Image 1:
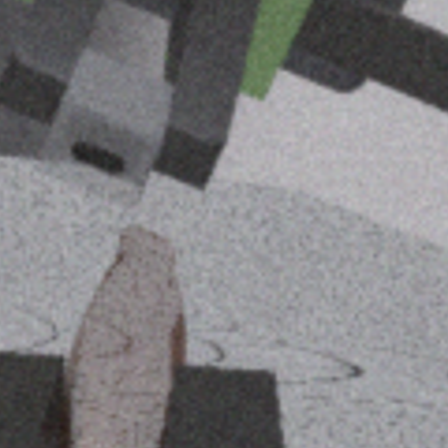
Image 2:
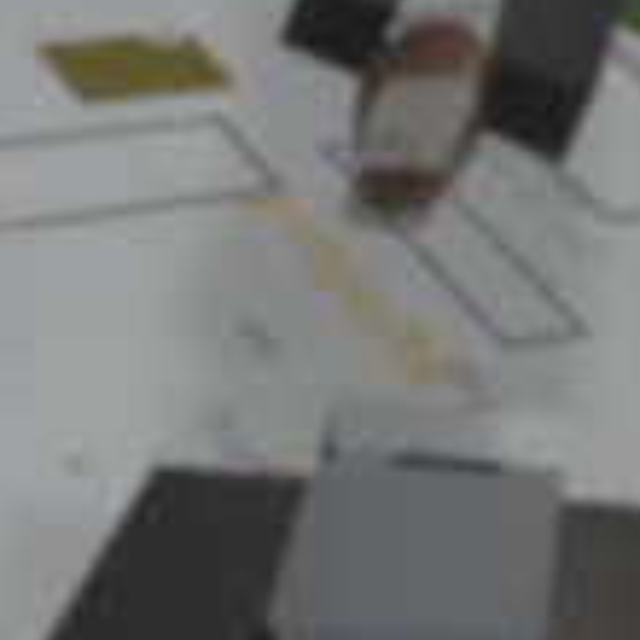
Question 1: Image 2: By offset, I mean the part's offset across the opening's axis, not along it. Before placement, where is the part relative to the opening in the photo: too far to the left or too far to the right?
It's too far to the left.

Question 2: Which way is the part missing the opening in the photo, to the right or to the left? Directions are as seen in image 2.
It's missing it to the left.

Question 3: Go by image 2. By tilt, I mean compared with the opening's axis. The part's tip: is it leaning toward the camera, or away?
toward

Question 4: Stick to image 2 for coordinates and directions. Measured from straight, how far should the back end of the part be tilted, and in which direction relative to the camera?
1.5°, toward the camera

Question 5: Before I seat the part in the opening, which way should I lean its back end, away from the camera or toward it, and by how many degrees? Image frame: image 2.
Toward the camera, by 1.5 degrees.

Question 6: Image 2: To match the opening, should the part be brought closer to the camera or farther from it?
Farther

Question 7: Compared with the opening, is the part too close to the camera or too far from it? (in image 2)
Too close
